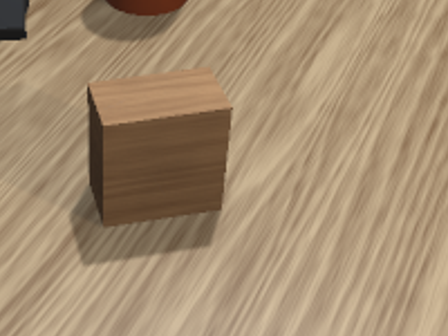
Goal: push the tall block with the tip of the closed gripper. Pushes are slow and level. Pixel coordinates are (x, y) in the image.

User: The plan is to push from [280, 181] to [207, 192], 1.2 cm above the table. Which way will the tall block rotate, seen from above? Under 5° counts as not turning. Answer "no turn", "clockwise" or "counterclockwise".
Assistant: clockwise

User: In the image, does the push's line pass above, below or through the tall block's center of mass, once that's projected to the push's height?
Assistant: Below it

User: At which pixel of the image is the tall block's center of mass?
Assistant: [156, 147]
